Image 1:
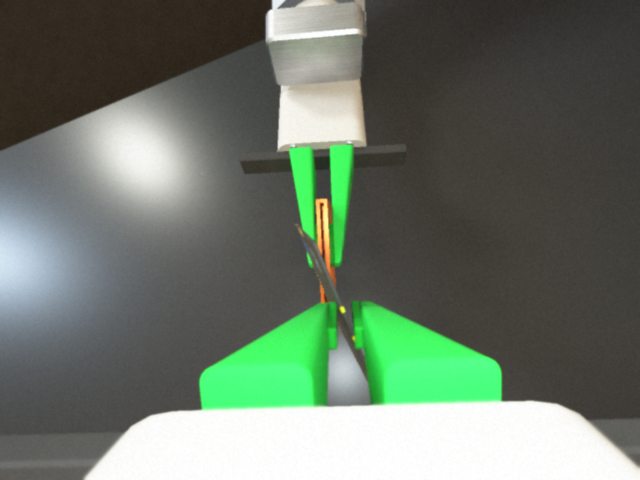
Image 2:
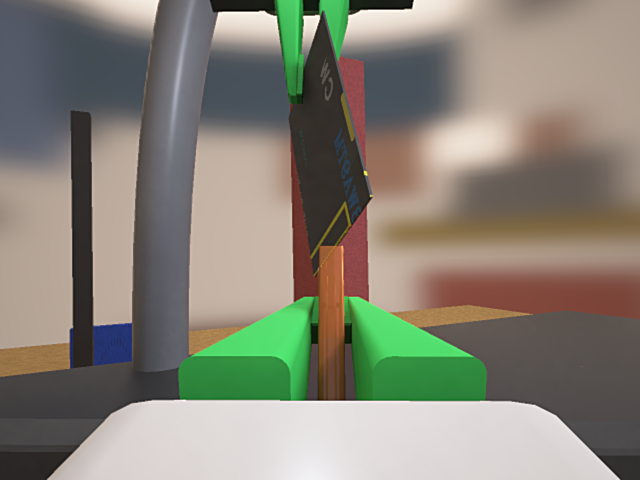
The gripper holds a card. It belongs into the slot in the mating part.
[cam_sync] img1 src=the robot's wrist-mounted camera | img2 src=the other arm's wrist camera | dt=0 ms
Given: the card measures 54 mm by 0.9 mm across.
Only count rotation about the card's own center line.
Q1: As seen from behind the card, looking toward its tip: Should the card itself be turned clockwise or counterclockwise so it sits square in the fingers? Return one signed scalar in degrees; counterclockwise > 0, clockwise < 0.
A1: -20
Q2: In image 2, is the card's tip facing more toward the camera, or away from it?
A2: toward
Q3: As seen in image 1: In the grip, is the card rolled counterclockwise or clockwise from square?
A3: counterclockwise
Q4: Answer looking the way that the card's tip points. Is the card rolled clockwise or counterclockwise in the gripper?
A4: counterclockwise
